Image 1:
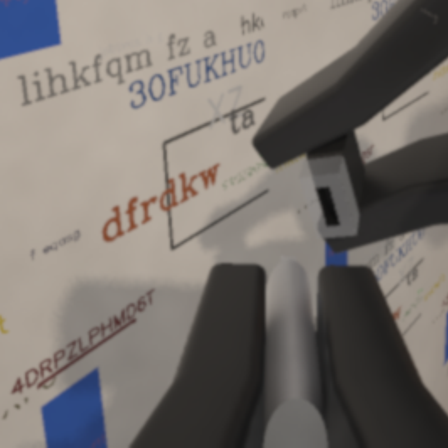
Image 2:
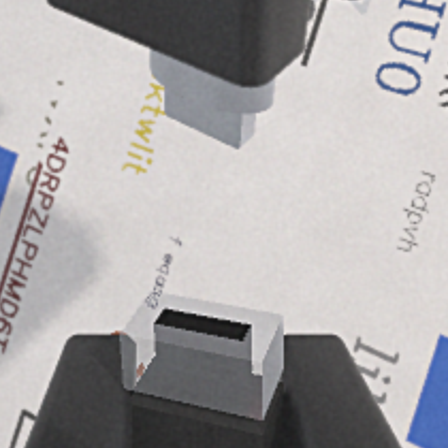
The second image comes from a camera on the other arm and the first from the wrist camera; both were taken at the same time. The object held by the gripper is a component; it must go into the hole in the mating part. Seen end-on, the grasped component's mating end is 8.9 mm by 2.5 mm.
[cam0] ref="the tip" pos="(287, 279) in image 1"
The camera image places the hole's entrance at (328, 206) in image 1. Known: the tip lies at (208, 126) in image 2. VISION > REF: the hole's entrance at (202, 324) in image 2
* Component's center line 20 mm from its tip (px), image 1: (291, 355)
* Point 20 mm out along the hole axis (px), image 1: (311, 279)
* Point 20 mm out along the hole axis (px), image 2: (195, 135)
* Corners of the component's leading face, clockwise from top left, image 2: (166, 116), (180, 104), (251, 137), (238, 149)
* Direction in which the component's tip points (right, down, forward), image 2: [-0.01, 0.82, 0.57]
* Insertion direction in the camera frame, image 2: [0.04, 0.95, 0.30]
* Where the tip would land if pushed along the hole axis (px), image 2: (213, 298)
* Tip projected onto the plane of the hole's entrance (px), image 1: (306, 210)
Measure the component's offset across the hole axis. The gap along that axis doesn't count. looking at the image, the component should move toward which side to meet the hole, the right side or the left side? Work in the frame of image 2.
the left side
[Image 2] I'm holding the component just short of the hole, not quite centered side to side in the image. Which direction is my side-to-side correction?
Leftward.
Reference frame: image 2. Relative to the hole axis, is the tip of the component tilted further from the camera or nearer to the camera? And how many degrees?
17 degrees further
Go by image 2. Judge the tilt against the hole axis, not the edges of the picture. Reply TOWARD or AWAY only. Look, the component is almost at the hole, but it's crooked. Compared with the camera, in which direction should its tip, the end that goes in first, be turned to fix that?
TOWARD
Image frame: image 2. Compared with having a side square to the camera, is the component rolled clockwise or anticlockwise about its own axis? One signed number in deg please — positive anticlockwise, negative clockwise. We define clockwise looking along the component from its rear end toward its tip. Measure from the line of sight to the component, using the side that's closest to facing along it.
-33
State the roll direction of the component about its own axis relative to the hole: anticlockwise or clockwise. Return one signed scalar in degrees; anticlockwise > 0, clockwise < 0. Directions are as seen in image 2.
-16
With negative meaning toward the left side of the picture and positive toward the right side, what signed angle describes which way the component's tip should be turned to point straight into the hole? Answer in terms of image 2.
+3°
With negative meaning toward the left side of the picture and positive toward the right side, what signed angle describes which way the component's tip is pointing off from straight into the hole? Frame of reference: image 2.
-3°
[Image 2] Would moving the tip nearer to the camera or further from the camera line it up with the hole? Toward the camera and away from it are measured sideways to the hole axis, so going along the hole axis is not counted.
Nearer
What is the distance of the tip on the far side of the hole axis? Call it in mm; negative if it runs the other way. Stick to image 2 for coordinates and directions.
4.4
